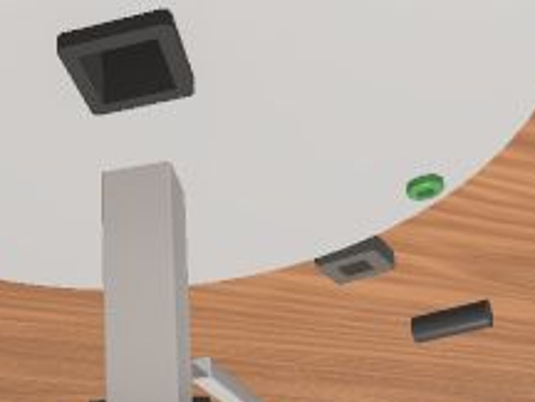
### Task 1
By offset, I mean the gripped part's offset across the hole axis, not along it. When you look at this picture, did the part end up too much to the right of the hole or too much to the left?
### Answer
right
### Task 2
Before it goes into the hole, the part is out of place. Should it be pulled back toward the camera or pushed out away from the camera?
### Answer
Pulled back
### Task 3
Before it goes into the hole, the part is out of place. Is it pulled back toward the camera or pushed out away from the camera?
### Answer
Pushed out
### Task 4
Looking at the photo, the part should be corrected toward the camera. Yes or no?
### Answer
Yes
